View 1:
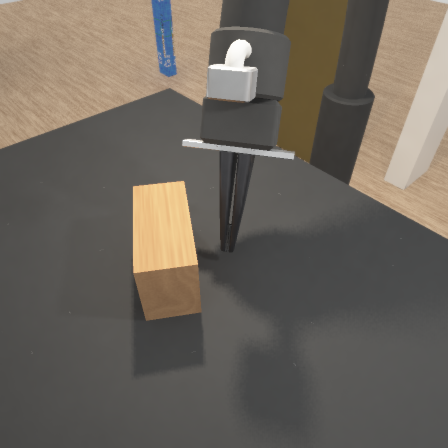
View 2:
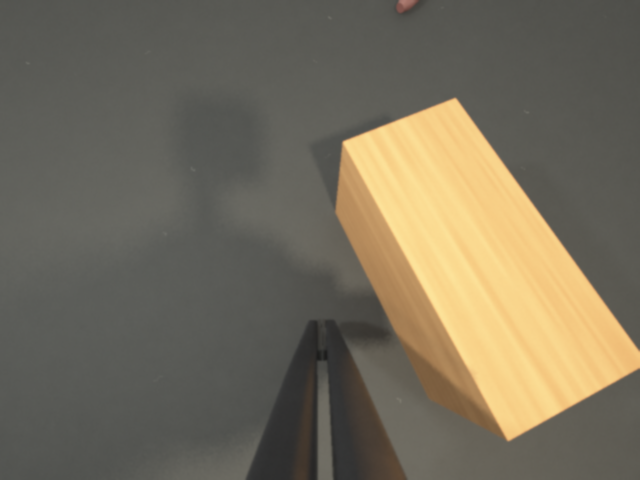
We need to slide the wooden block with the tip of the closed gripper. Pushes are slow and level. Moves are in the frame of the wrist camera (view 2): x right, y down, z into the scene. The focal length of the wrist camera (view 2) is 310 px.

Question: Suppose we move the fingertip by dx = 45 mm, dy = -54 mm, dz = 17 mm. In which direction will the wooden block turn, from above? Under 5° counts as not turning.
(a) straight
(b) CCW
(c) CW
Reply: c

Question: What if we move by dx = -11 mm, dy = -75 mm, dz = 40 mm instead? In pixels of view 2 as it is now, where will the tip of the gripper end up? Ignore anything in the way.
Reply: [303, 189]

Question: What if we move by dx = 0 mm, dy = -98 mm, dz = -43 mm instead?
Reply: [321, 92]
